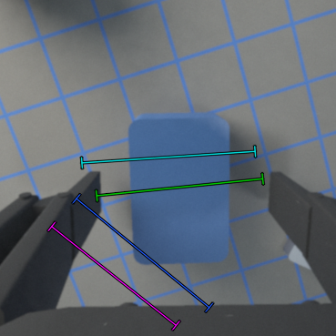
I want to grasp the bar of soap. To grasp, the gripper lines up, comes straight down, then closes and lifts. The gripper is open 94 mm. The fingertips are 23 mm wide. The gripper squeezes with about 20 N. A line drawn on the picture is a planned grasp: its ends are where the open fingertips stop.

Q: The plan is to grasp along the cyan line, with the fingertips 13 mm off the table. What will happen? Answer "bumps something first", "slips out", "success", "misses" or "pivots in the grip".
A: success
